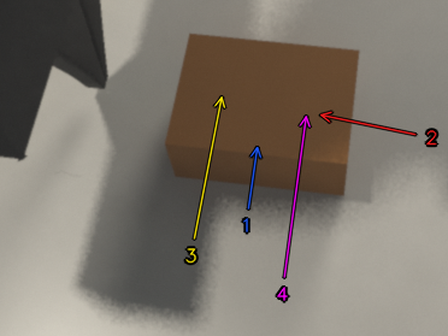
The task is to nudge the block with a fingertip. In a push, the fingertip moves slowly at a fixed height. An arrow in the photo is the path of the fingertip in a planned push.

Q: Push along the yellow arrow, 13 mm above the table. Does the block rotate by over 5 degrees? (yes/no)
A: yes
